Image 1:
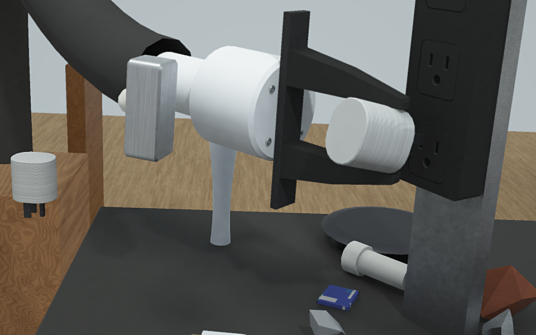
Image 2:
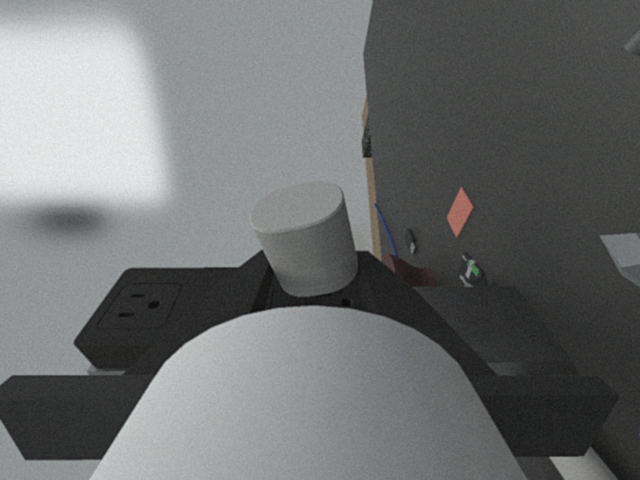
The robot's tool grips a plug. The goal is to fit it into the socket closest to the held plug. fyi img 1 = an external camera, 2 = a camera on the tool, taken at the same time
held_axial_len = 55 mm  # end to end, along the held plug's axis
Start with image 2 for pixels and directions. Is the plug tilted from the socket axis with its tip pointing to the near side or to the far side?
Far side
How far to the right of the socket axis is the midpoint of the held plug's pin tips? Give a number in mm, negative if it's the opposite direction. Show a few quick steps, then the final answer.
Tip at (326, 292), socket at (335, 302)
Gap along the axis ≈ 10.5 mm
Pushed straight in, it lands at (325, 305)
Its miss has a component of 9.8 px left
Scale that way ≈ 1.87 px/mm
Offset = 9.8 / 1.87 = 5.2 mm
So: -5.2
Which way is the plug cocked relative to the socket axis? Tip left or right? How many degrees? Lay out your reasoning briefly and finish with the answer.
Tip at (326, 292)
50 mm back along its center line: (299, 213)
If it were straight, that would be at (330, 208)
The difference has a component of 31.2 px left
At about 2.49 px/mm, that's 31.2 / 2.49 = 12.5 mm
Its tail end leans asin(12.5 / 50) = 14° that way, so its tip points right
So: Right, 14°
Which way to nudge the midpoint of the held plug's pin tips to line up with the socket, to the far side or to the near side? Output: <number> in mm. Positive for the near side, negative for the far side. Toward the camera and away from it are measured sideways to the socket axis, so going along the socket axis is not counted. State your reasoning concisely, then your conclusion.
Image 2: tip at (326, 292), socket at (335, 302)
Image 1: tip at (413, 145), socket at (427, 153)
Let g be the gap along the axis, d the offset away from image 2's camera, and s the offset to the right in image 2
s ≈ -5.2 mm
In image 2 it looks 4.4 mm out along the axis: 0.64 g + 0.76 d + 0.02 s = 4.4
In image 1 it looks 7.4 mm out along the axis: 0.71 g - 0.63 d + 0.33 s = 7.4
Solving: g = 10.4 mm, d = -2.8 mm
So: -2.8
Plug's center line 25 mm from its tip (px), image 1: (383, 139)
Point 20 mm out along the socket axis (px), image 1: (403, 157)
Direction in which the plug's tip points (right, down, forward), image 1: [0.80, 0.13, 0.58]
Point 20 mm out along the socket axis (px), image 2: (338, 275)
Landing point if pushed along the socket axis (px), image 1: (425, 143)
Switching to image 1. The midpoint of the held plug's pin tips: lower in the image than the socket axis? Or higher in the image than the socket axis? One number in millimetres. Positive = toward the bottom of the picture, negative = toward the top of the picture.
-6.0
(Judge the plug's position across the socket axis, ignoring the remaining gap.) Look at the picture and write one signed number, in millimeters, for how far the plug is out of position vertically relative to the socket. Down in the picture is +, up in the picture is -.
-6.0 mm
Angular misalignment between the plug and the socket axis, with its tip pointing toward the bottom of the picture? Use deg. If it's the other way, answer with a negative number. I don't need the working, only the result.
14
